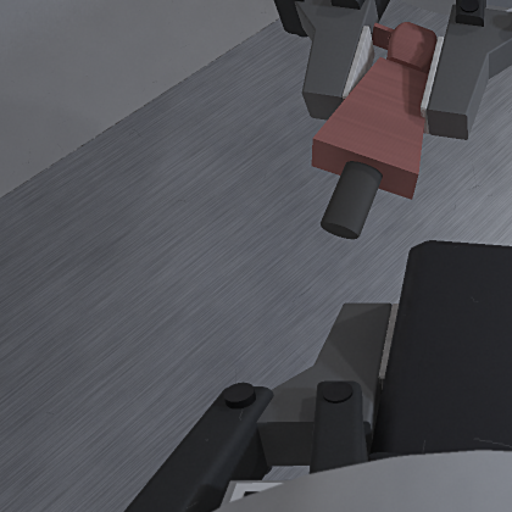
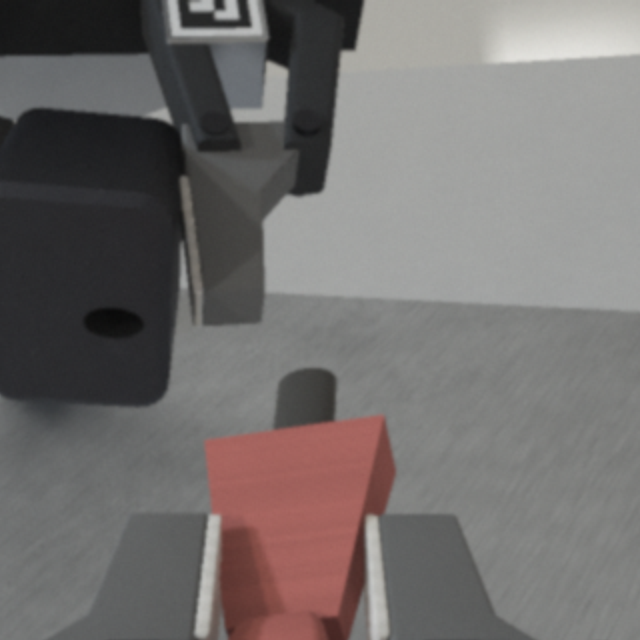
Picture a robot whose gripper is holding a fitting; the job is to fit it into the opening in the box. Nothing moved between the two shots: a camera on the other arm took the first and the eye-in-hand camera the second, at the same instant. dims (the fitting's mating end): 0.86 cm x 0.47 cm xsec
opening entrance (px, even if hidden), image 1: (463, 286)
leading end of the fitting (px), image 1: (339, 231)
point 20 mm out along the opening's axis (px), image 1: (476, 202)
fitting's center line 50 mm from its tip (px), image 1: (403, 73)
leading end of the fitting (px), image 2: (307, 381)
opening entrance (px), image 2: (114, 323)
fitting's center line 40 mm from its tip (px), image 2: (291, 576)
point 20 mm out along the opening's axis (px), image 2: (99, 388)
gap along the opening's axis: 1.14 cm
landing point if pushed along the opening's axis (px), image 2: (304, 345)
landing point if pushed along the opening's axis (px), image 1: (327, 279)
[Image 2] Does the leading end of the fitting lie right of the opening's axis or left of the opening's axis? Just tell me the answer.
right
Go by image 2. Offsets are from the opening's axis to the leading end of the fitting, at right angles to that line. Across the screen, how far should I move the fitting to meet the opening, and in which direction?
28.4 mm to the left
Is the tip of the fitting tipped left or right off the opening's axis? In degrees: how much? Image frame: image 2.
right, 5 deg
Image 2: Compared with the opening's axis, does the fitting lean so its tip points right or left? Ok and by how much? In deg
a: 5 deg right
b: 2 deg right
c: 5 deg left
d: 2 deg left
a
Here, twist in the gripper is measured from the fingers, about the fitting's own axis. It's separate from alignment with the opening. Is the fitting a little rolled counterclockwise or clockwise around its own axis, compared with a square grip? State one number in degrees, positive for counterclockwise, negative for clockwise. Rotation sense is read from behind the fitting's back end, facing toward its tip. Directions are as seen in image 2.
+13
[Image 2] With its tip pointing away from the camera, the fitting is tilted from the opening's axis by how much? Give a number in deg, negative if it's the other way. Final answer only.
-7
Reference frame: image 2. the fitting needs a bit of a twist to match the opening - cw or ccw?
cw
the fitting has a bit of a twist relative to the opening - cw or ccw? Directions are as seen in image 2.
ccw
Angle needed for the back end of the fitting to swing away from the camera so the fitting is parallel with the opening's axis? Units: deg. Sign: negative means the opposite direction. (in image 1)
-5
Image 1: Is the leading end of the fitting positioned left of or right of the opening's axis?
left
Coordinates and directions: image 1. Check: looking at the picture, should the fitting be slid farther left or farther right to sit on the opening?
Farther right
